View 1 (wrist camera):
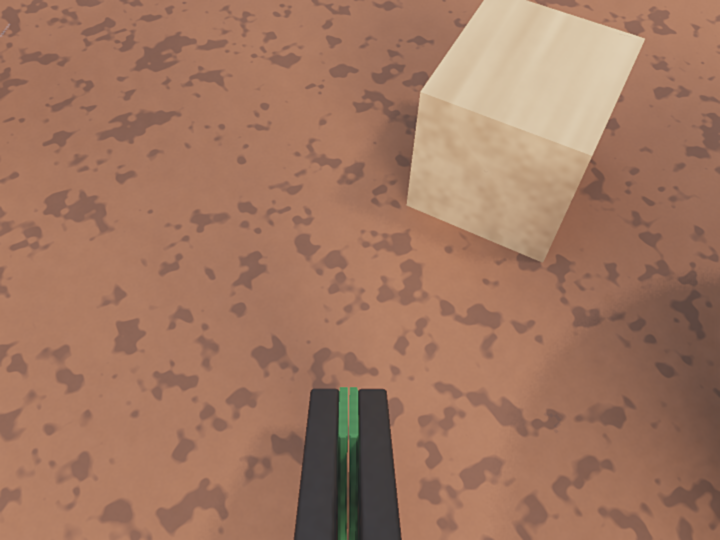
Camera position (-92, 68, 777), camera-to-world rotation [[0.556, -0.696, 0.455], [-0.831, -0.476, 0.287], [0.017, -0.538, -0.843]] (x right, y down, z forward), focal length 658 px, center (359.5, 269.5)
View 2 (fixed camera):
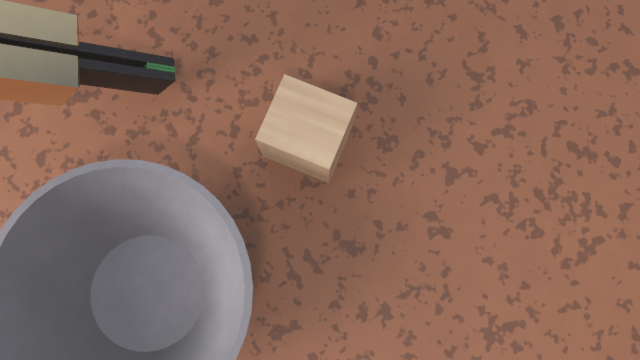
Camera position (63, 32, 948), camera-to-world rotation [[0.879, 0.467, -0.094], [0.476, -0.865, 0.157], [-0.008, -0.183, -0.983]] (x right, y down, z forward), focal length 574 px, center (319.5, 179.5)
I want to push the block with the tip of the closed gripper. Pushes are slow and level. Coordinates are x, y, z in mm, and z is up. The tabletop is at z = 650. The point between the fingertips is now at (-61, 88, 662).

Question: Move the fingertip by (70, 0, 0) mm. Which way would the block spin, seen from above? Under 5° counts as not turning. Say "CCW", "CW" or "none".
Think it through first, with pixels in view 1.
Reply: The push goes from (348, 441) to (522, 187).
In view 1, it goes mostly up.
The center of mass is at (517, 127). Projected to the push's height, it's at (512, 145).
The push's line passes right of the center of mass.
Pushing up, right of the center of mass, turns it counterclockwise.
Answer: CCW
